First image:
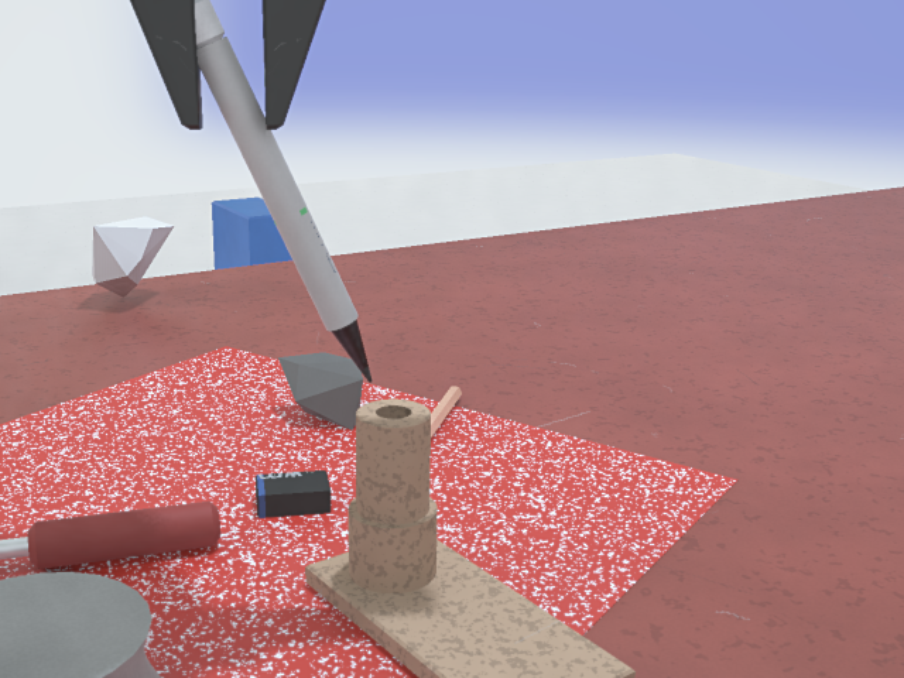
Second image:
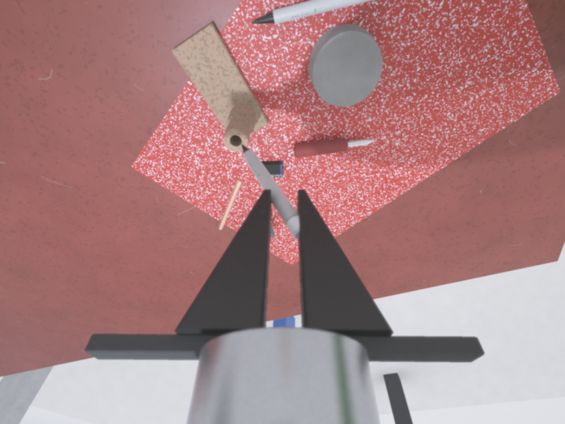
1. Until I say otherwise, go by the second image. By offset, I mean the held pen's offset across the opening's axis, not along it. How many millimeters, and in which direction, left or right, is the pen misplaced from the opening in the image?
4.9 mm, right
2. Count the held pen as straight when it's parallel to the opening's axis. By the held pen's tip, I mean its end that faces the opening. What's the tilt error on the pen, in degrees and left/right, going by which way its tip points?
22.7° left
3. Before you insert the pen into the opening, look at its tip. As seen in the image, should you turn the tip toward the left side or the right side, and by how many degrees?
The right side, 22.7 degrees
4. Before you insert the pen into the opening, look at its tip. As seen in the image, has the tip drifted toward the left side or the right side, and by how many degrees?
The left side, 22.7 degrees
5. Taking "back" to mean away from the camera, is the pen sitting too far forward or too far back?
too far forward
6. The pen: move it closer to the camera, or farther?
Farther
